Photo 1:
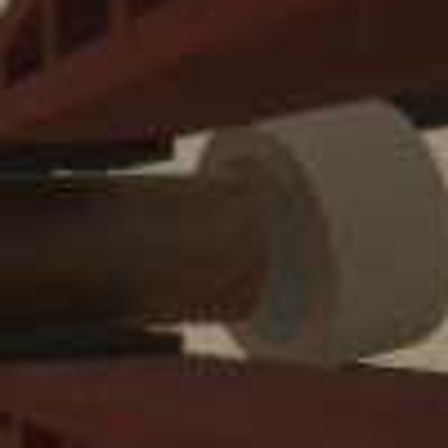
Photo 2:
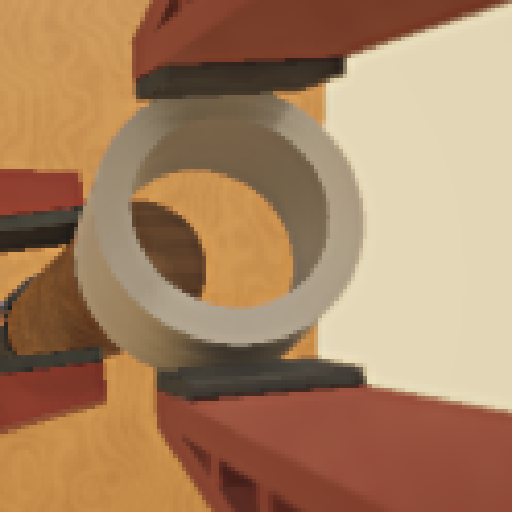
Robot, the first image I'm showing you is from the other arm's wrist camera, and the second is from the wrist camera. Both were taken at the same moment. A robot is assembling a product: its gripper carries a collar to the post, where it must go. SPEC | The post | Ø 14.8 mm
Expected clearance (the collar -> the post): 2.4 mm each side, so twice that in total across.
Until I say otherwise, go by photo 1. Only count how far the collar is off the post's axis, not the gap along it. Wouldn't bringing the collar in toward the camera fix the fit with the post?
Yes

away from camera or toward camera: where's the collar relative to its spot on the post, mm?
away from camera, 5.4 mm

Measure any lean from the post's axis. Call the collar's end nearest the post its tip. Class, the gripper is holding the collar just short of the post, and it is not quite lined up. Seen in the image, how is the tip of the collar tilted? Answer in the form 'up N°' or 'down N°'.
down 11°

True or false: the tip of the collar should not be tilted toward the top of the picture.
False

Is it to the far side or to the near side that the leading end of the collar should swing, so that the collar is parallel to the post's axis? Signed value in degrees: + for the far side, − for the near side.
0
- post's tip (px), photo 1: (229, 247)
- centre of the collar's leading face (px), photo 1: (258, 250)
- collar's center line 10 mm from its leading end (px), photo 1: (341, 229)
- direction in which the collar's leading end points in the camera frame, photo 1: [-0.92, 0.22, -0.33]
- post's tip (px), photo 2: (140, 267)
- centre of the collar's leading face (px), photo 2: (201, 258)
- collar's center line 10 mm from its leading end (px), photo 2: (221, 225)
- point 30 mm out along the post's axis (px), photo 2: (202, 222)
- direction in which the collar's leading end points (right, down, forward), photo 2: [-0.15, 0.31, 0.94]
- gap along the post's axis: 6.2 mm
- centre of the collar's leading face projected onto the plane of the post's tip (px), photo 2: (188, 266)
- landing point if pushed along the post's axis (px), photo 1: (203, 252)
